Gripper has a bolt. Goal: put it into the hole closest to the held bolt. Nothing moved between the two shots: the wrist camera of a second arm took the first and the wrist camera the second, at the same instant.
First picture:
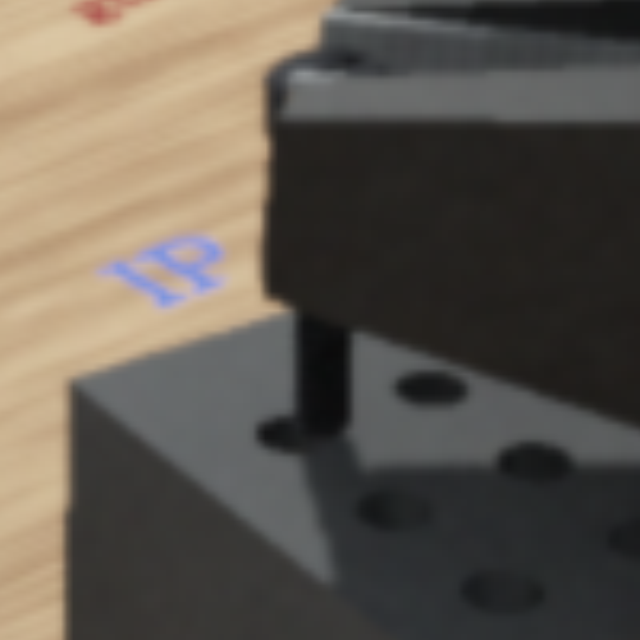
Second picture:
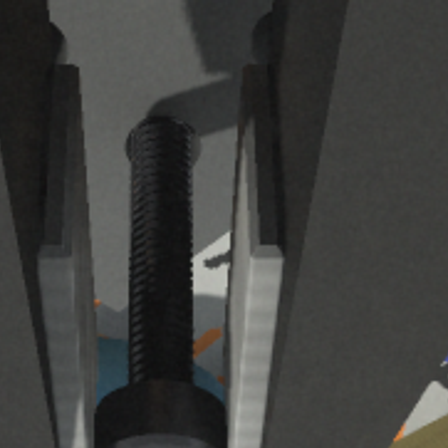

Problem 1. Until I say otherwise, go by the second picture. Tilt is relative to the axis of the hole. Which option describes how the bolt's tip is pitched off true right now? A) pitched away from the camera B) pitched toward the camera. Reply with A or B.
B
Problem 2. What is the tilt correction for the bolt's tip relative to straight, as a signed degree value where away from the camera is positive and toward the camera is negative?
+3.4°
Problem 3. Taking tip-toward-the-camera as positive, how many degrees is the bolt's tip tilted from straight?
3.4 degrees
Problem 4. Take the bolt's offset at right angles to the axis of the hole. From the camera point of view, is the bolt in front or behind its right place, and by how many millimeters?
In front, 2.4 mm
